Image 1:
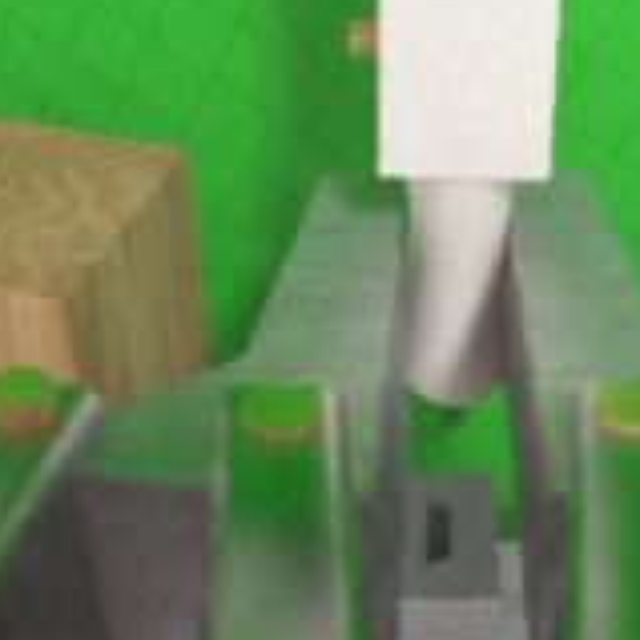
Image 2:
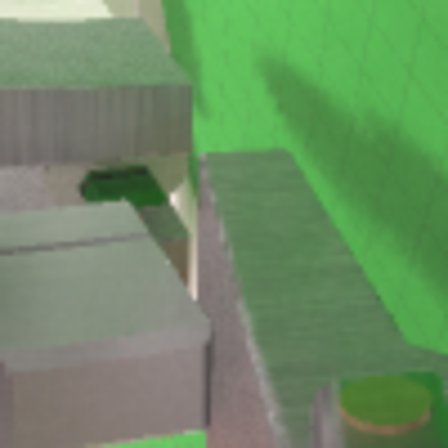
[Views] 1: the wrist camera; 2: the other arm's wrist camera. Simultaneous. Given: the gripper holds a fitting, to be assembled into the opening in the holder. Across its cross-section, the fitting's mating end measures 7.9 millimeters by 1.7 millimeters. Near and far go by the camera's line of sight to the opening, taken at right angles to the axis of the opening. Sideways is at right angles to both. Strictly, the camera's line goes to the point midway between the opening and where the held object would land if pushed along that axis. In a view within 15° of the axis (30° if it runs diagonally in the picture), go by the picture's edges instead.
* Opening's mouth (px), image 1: (438, 532)
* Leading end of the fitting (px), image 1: (453, 405)
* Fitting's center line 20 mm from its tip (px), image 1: (459, 217)
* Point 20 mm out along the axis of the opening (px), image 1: (432, 353)
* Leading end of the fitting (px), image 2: (132, 201)
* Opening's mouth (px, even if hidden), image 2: (42, 258)
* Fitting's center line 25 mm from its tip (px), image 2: (72, 104)
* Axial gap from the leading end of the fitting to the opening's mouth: 7 mm
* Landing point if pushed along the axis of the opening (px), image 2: (152, 230)
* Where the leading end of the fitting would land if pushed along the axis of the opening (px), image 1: (454, 459)
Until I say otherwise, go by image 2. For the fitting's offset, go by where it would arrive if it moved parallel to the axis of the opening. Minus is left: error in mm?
10 mm
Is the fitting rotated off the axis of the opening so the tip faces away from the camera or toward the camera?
Away
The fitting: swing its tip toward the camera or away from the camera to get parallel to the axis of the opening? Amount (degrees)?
Toward, 2°
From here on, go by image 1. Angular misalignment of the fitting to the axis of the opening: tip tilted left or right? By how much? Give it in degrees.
Left, 2°
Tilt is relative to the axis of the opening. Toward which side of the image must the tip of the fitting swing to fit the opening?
Right
